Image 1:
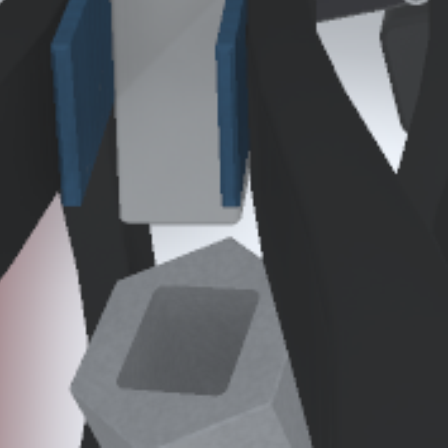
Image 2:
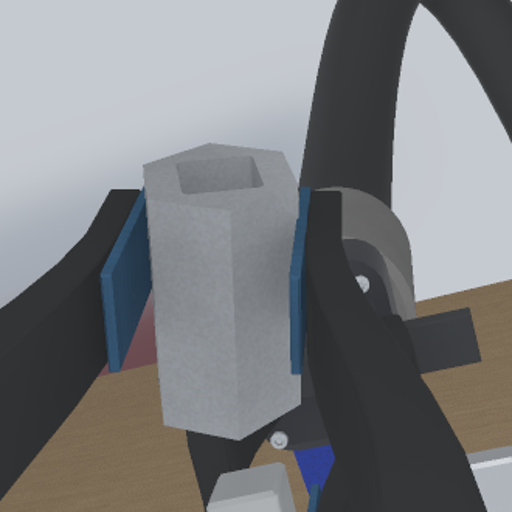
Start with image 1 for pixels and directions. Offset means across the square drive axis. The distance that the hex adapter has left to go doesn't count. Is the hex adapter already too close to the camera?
Yes
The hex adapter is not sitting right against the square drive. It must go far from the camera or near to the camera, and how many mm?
Far from the camera, by 2.9 mm.
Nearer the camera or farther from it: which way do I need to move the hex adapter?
Farther from it.
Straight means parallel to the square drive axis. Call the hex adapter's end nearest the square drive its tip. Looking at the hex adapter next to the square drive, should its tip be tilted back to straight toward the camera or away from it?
Its tip should be tilted back away from the camera.
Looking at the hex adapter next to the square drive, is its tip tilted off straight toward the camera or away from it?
Its tip is tilted off toward the camera.
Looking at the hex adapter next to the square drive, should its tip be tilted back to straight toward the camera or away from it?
Its tip should be tilted back away from the camera.
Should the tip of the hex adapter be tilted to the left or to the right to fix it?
The tip should be tilted to the right.
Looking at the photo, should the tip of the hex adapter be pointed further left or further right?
It should be pointed further right.
